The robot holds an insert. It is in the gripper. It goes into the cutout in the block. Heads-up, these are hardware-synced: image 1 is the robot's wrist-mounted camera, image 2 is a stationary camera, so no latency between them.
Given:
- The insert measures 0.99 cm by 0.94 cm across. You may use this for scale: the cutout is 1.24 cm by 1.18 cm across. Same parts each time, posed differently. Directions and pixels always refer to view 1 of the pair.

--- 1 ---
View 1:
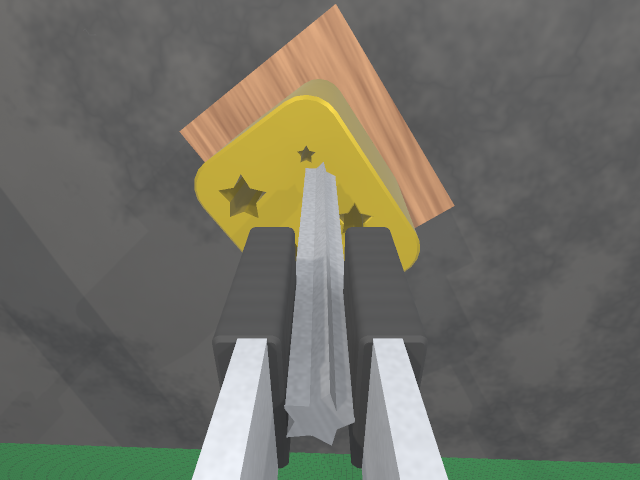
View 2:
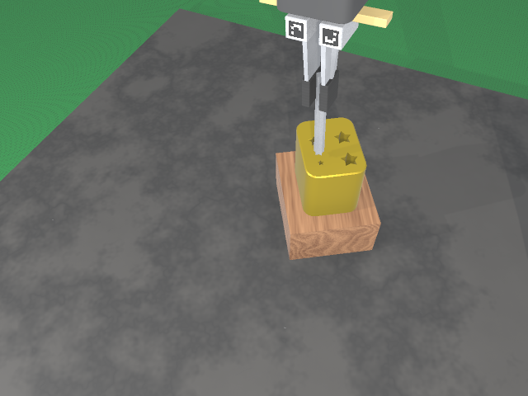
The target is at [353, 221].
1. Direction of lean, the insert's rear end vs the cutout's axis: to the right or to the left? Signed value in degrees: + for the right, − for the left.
3.5

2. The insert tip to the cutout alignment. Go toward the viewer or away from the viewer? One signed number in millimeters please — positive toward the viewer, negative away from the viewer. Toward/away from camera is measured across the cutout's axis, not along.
-18.5

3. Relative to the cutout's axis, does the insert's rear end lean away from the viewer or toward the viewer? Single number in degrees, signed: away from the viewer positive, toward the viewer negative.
2.0

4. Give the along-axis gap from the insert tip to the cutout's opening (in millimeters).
7.8

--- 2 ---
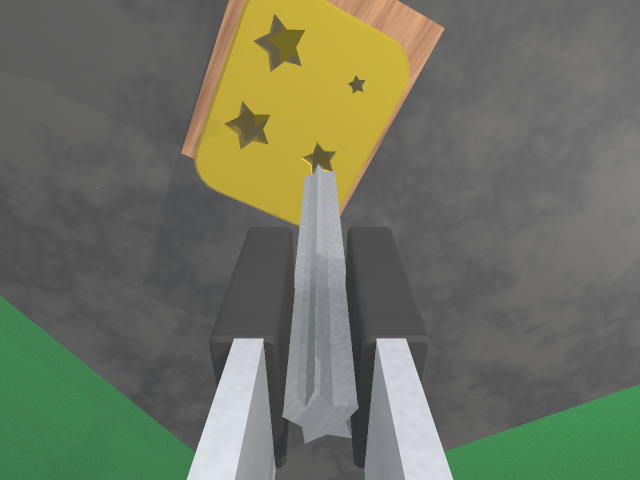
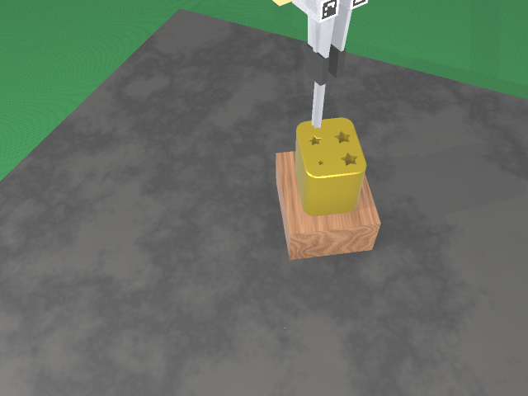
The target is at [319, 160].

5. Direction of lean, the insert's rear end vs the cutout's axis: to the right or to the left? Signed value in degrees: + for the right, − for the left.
0.0

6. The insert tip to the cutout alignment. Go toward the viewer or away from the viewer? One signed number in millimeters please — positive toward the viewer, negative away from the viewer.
-0.5

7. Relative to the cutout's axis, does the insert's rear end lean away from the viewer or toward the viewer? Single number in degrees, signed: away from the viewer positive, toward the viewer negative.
-0.4

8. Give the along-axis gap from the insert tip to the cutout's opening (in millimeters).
22.1

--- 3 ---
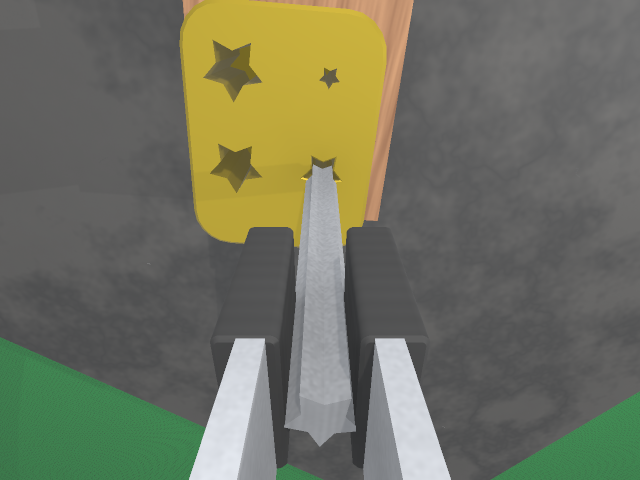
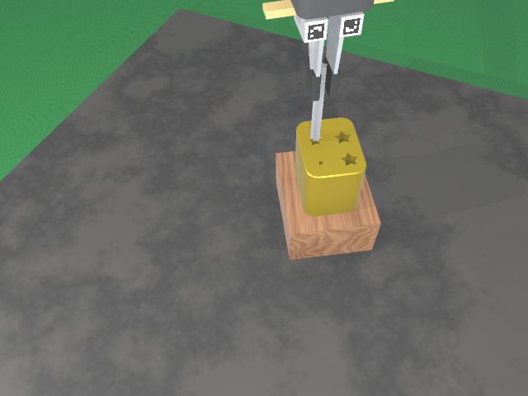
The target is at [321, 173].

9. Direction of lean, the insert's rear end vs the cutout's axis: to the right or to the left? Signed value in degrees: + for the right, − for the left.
-0.1

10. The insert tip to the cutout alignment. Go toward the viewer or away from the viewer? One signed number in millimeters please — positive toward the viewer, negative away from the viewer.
0.4

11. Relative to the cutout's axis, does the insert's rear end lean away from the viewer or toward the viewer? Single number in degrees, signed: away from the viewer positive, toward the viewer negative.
-0.1

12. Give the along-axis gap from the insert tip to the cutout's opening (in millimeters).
2.6

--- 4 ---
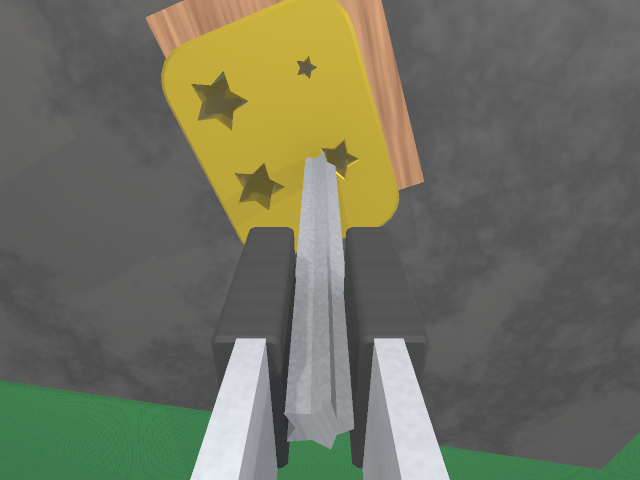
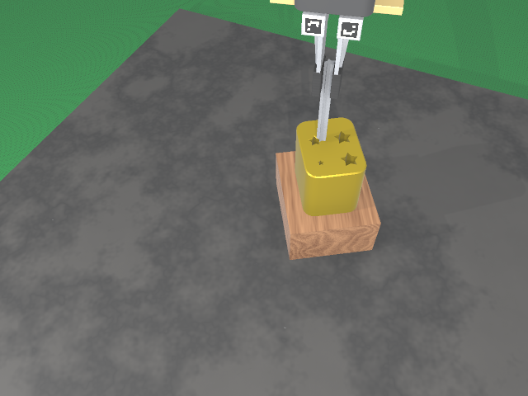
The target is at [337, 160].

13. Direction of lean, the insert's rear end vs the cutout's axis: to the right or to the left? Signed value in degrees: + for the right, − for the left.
-0.1

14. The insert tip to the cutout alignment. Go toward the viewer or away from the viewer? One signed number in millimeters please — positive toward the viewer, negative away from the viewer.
0.5

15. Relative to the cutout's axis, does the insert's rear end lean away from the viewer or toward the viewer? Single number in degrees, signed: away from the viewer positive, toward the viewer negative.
2.4

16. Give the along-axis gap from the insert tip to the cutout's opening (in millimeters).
3.3

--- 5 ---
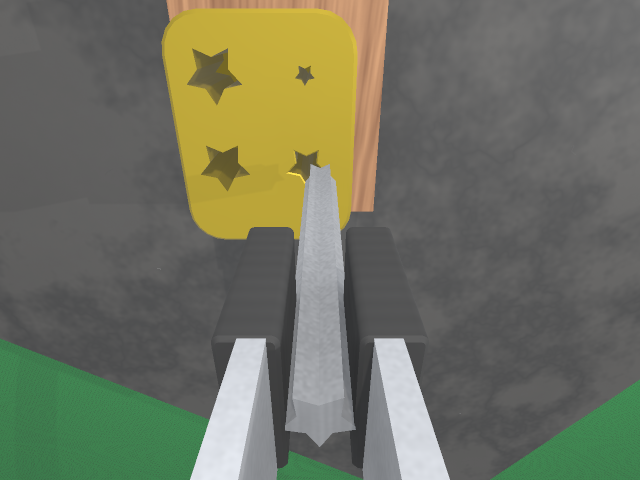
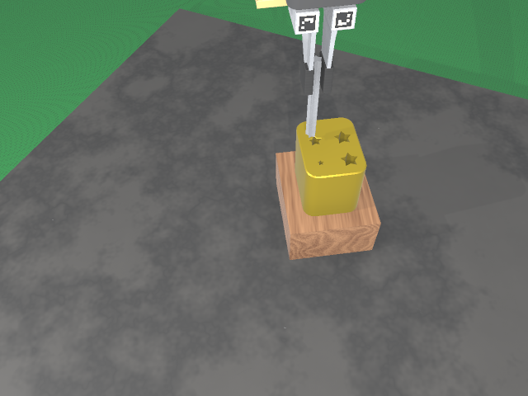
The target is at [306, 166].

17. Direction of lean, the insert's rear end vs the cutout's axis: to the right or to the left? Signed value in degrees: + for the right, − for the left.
-0.2

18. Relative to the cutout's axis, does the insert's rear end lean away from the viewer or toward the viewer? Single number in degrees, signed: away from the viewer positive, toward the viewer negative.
0.1

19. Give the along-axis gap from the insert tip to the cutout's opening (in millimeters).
9.6
